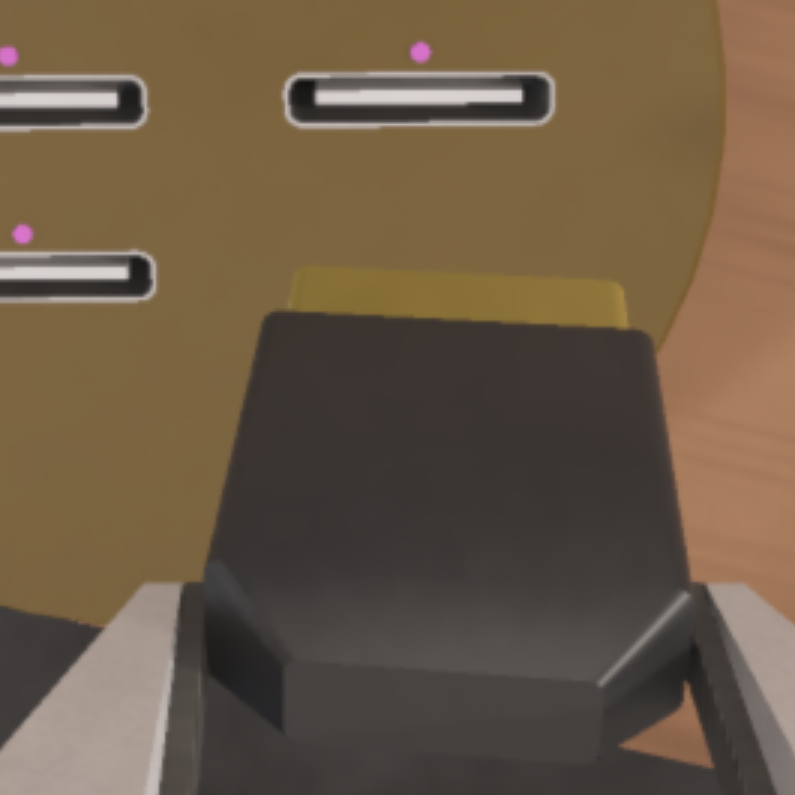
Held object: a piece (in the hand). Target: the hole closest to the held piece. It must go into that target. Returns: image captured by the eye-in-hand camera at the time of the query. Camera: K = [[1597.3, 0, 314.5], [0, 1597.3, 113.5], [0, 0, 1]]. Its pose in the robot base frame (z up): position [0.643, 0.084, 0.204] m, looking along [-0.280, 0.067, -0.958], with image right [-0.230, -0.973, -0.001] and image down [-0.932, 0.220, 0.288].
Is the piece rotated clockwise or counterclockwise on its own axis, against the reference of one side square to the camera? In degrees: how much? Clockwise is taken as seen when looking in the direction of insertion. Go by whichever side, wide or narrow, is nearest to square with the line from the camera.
0°

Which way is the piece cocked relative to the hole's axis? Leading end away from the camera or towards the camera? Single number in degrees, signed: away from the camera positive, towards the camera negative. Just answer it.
-4

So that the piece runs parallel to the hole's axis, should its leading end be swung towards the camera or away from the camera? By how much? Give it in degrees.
Away, 4°

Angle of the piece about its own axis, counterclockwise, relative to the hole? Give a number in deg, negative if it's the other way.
-1

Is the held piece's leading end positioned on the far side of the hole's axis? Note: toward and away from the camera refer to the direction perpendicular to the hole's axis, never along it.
Yes

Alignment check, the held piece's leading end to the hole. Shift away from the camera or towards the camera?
Towards

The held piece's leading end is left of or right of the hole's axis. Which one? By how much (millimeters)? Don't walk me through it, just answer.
0 mm

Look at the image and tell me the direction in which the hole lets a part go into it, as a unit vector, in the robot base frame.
[0.08, -0.02, -1.00]

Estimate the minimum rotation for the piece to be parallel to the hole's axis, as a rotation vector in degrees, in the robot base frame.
[7, 3, 0]

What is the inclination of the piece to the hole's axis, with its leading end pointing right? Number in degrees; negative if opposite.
7

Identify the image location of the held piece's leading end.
[456, 296]

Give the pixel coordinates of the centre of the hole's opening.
[419, 99]

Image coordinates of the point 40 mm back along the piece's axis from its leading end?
[443, 644]

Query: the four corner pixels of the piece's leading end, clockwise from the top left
[293, 263], [624, 279], [620, 329], [294, 312]

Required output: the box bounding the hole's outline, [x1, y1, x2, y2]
[288, 75, 550, 123]

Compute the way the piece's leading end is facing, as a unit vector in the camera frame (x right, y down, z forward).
[0.10, -0.44, 0.89]

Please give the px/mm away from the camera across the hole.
8.7

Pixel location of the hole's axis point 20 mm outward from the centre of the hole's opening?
[432, 174]

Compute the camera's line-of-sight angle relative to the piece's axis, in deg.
33°

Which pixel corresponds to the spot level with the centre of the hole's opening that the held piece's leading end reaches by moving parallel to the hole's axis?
[426, 123]
